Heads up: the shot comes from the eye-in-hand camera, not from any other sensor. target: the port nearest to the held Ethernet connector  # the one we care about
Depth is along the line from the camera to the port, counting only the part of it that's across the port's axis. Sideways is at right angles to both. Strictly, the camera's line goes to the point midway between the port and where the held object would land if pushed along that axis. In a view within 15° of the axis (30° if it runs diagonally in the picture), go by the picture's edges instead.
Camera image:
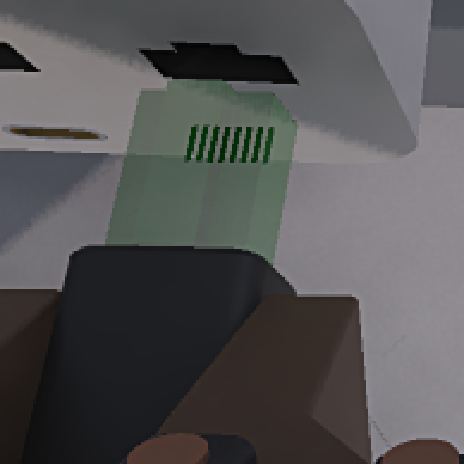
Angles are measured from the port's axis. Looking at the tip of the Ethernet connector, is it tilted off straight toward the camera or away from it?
Away
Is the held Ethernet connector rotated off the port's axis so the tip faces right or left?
right
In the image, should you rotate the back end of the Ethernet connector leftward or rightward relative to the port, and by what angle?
Rightward, 2°
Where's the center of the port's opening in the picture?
[221, 67]
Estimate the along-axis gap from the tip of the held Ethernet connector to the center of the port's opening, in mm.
4
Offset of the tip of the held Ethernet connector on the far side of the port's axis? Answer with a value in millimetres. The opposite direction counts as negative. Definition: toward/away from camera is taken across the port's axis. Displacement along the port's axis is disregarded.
-2
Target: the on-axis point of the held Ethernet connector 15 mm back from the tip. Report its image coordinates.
[188, 268]
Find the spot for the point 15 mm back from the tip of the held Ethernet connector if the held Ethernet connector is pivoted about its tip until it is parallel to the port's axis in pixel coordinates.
[195, 273]
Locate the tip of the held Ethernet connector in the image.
[221, 106]
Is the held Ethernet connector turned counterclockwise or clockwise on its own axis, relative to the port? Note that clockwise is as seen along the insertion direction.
counterclockwise
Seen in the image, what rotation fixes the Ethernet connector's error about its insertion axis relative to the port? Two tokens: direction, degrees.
clockwise 5
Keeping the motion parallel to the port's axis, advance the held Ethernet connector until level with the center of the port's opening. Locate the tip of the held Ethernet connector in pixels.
[228, 60]
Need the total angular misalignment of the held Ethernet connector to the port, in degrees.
6
